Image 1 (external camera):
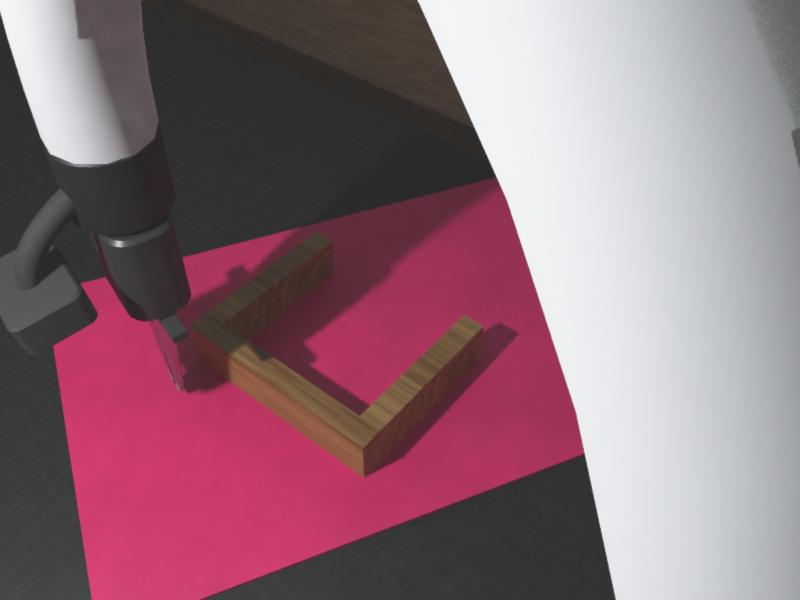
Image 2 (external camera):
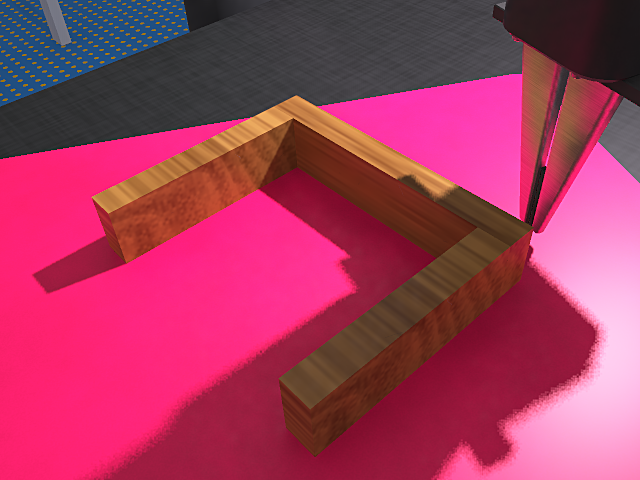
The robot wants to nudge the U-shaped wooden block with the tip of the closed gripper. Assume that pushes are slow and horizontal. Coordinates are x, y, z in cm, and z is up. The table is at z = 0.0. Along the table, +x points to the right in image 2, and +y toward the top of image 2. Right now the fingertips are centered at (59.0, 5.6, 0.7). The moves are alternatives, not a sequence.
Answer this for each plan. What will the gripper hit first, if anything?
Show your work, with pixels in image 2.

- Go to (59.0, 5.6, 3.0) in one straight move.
Path of the gripper's tip: (530, 225) to (540, 189)
Height above the table: 0.7 cm to 3.0 cm
Nothing is in the way.
Answer: Nothing

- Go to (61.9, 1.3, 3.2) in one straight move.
Path of the gripper's tip: (530, 225) to (639, 247)
Height above the table: 0.7 cm to 3.2 cm
Nothing is in the way.
Answer: Nothing

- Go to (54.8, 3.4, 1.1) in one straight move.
Path of the gripper's tip: (530, 225) to (451, 253)
Height above the table: 0.7 cm to 1.1 cm
After 2.4 cm, a finger hits the U-shaped wooden block at (512, 216).
Answer: The U-shaped wooden block

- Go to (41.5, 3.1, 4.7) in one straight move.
Path of the gripper's tip: (530, 225) to (148, 207)
Height above the table: 0.7 cm to 4.7 cm
After 2.8 cm, a finger hits the U-shaped wooden block at (493, 205).
Answer: The U-shaped wooden block

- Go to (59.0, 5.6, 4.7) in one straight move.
Path of the gripper's tip: (530, 225) to (547, 159)
Height above the table: 0.7 cm to 4.7 cm
Nothing is in the way.
Answer: Nothing
